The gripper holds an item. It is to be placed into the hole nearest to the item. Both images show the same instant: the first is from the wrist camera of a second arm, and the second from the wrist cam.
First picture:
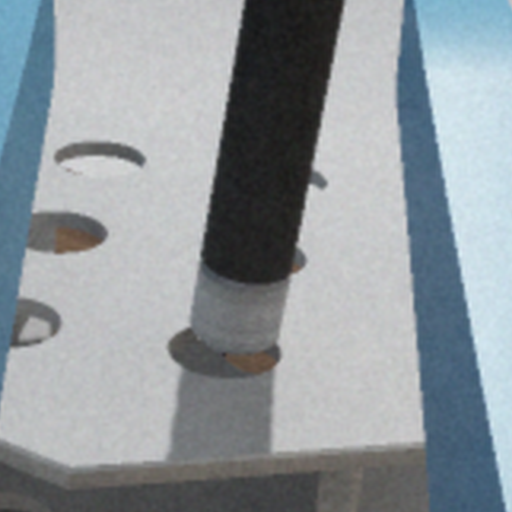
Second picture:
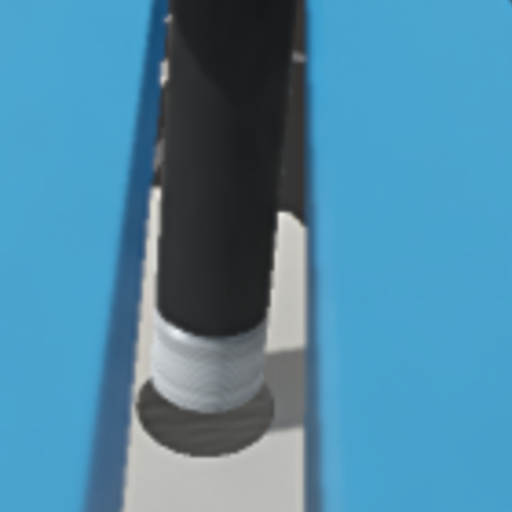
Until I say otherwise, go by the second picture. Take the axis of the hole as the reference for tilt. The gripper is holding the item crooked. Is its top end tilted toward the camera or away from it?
away

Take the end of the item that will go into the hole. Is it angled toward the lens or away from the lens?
Toward the lens

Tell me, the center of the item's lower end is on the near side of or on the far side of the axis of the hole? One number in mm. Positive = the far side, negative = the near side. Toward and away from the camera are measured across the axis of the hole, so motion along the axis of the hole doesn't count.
+0.8
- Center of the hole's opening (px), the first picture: (224, 350)
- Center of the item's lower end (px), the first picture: (233, 335)
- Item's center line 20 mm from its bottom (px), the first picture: (265, 159)
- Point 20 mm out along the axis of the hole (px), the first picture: (237, 168)
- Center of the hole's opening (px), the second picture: (205, 406)
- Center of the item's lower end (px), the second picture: (206, 384)
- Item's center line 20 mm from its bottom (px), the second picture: (220, 185)
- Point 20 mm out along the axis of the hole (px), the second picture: (211, 227)
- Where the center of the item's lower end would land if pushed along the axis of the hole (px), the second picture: (205, 399)
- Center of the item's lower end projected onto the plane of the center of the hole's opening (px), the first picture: (231, 351)
